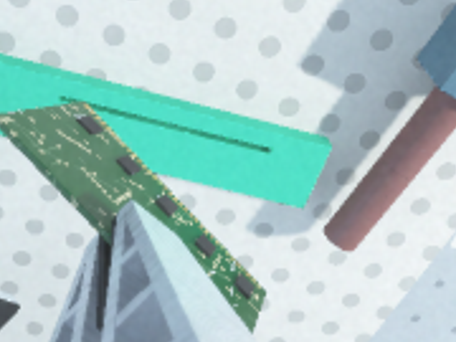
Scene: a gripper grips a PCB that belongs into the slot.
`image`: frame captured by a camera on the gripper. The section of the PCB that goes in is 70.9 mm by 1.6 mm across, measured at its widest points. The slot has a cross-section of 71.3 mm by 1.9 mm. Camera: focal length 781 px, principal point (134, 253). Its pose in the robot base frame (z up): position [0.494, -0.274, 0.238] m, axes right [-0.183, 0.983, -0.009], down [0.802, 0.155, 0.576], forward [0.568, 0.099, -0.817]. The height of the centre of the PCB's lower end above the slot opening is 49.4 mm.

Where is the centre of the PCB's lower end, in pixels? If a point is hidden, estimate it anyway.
(173, 198)

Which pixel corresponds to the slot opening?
(167, 125)

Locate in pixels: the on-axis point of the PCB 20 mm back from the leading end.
(157, 211)

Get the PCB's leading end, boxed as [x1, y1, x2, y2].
[84, 104, 263, 291]

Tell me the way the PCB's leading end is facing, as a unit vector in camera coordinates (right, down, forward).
[0.25, -0.23, 0.94]

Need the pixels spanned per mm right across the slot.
3.1

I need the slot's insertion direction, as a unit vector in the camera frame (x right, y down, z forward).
[0.01, -0.58, 0.82]

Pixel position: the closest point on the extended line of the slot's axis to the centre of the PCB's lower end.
(172, 206)

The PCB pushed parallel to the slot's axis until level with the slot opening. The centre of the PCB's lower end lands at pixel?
(168, 118)

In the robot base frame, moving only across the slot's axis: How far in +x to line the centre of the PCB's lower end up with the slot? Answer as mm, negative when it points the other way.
2.6

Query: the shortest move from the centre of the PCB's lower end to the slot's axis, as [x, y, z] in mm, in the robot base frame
[2.6, 0.1, 0.0]

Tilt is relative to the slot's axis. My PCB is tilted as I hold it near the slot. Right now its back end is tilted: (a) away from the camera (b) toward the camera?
b

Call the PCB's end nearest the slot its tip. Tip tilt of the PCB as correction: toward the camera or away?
As correction, the tip should be tilted 23° toward the camera.

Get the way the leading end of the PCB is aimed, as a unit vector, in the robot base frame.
[0.31, 0.30, -0.90]

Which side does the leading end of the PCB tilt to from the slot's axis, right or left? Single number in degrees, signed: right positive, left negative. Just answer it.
12

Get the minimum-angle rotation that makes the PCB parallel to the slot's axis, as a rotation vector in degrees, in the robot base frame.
[-18, 18, 0]

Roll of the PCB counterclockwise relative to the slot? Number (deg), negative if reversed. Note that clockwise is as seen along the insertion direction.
-26
